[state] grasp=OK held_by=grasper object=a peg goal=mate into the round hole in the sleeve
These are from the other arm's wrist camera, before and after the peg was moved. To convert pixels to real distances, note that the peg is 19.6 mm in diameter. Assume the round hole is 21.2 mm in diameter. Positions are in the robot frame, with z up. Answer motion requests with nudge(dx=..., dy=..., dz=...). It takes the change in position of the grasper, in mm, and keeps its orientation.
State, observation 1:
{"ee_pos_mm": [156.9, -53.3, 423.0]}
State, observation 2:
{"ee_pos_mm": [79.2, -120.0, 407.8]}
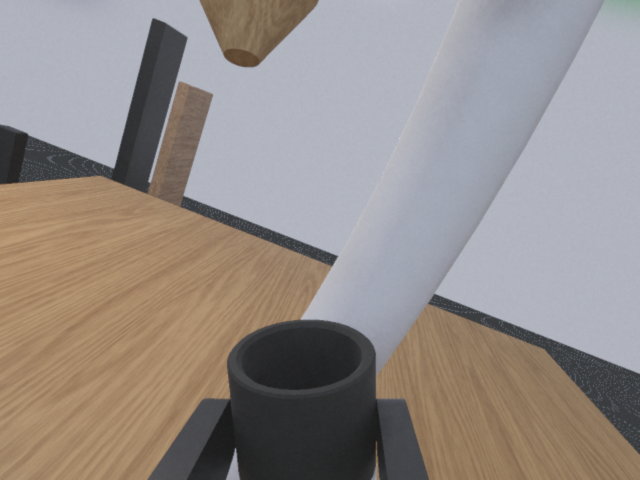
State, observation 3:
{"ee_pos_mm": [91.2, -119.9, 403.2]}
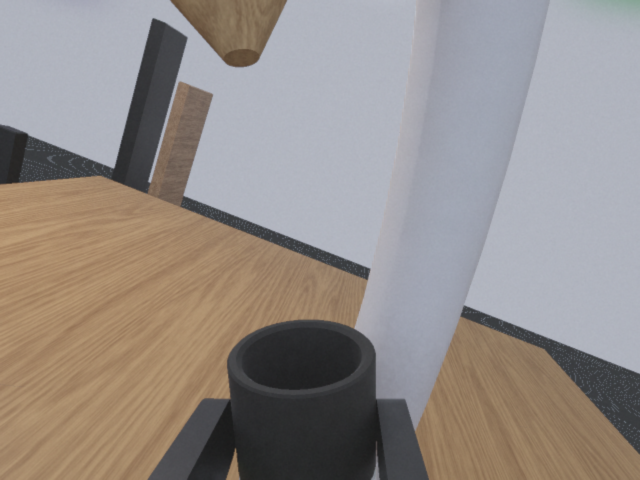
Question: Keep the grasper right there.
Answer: nudge(dx=0.0, dy=0.0, dz=0.0)
